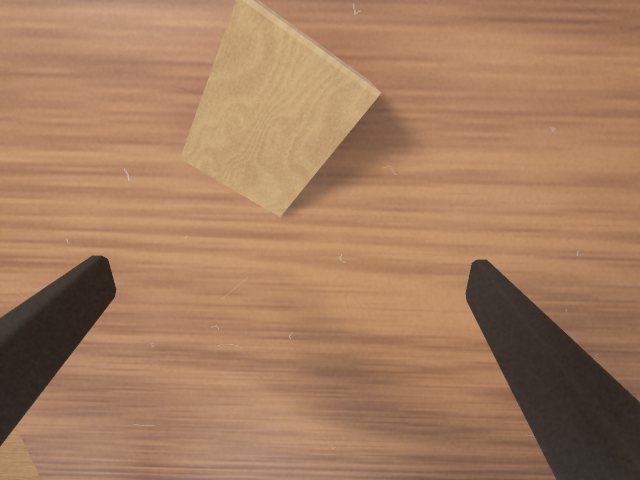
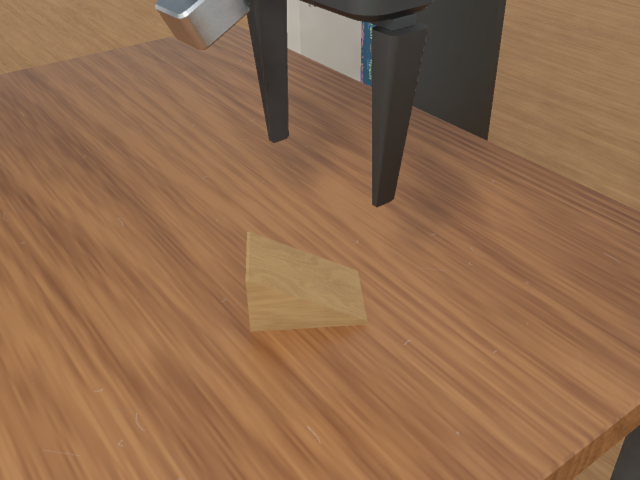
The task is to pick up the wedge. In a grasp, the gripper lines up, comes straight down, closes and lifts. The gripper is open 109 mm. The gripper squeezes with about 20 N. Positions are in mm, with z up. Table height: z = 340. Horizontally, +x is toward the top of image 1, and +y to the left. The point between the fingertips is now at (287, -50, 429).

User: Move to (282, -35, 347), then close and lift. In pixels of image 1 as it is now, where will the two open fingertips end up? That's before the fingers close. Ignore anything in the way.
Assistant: (163, 194) and (384, 196)

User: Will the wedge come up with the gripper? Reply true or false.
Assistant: false
